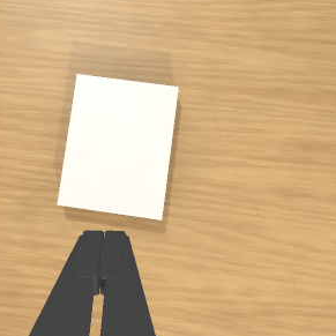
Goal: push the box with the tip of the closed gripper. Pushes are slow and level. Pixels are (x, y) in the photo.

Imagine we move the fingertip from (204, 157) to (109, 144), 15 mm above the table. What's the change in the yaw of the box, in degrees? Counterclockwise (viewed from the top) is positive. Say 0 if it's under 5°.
0
